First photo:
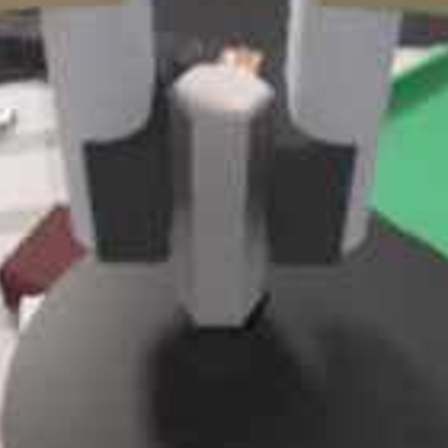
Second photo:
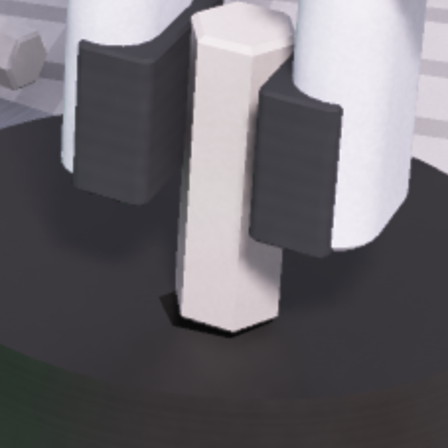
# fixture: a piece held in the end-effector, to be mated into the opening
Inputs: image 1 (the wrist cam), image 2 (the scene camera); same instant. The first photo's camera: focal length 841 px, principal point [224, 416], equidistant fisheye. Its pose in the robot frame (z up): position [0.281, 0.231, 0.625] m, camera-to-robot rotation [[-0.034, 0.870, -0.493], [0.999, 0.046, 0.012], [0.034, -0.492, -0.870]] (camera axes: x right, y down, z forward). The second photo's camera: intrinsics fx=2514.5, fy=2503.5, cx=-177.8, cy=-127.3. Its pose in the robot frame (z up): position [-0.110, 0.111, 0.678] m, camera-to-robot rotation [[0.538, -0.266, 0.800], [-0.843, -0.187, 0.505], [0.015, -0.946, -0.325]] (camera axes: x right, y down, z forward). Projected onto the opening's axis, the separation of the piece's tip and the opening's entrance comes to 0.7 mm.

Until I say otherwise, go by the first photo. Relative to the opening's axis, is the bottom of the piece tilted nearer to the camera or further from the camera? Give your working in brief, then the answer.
If it were straight, the piece would be seen about 37° from end-on
It's seen about 42° from end-on
Its back end leans 42 - 37 = 5° further from the camera, so its bottom points nearer to the camera
=> Nearer
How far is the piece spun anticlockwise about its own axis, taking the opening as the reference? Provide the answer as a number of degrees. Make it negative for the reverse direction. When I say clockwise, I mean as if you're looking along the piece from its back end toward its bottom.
-7
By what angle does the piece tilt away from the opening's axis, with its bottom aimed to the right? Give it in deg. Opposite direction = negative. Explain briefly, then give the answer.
Bottom at [218, 298]
30 mm back along its center line: [219, 168]
If it were straight, that would be at [224, 179]
The difference has a component of 5.2 px to the left
At about 6.59 px/mm, that's 5.2 / 6.59 = 0.8 mm
Its back end leans asin(0.8 / 30) = 2° that way, so its bottom points to the right
=> 2
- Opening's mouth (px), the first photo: [225, 298]
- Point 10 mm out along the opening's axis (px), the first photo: [227, 263]
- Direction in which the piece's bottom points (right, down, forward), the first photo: [-0.01, 0.56, 0.83]
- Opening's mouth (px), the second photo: [215, 309]
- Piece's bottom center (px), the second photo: [225, 305]
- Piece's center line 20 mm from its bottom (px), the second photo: [233, 183]
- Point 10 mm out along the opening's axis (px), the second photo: [220, 246]
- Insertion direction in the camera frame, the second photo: [-0.02, 0.95, 0.32]
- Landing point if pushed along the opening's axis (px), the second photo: [225, 309]
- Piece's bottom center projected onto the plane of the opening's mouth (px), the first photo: [218, 301]
